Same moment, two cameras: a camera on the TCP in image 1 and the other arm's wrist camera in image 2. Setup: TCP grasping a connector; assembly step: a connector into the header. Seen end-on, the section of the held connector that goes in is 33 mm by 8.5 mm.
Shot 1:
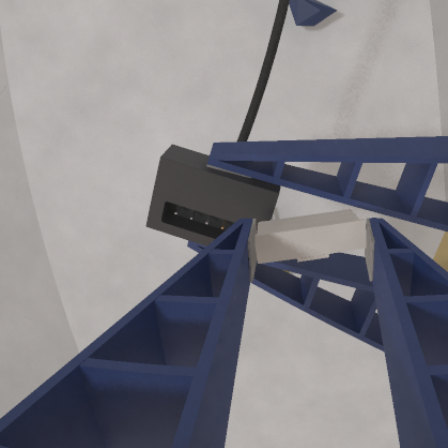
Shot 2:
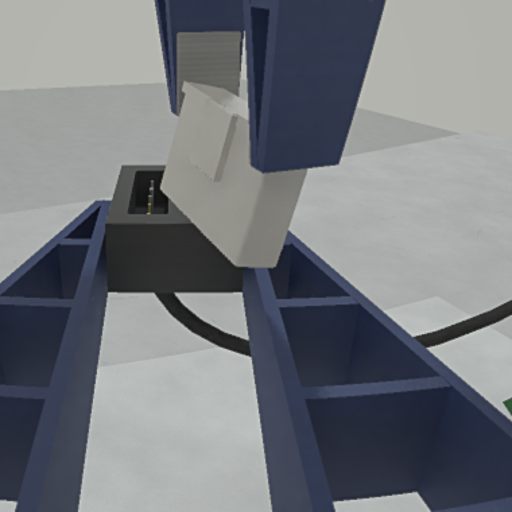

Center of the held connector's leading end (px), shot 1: (306, 227)
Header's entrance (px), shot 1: (205, 225)
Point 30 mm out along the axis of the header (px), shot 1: (187, 265)
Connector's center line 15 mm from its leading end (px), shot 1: (309, 236)
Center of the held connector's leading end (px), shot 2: (212, 225)
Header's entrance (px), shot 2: (150, 190)
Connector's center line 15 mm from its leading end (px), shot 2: (234, 149)
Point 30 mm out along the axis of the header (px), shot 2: (149, 64)
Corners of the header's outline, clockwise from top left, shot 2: (135, 170), (169, 170), (168, 214), (126, 214)
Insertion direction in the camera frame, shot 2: [0.00, 0.98, 0.19]
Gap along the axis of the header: 4.4 mm
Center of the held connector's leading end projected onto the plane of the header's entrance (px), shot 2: (212, 246)
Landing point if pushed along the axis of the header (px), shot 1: (306, 222)

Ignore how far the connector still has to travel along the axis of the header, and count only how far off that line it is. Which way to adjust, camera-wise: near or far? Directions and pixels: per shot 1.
Far.

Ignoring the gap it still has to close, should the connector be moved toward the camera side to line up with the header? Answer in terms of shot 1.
No

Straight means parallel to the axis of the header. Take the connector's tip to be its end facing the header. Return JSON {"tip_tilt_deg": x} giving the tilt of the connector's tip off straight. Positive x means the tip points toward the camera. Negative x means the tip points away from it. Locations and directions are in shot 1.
{"tip_tilt_deg": -15}

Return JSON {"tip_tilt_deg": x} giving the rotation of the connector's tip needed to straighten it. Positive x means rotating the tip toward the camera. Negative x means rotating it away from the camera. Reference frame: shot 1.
{"tip_tilt_deg": 15}

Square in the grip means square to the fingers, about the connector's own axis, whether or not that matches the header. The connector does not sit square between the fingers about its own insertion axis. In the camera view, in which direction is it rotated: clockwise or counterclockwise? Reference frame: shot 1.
Counterclockwise

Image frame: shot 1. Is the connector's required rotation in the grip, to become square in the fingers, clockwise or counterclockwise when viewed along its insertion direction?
Clockwise

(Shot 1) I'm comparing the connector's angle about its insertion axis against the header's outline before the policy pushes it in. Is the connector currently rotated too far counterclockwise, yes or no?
Yes.
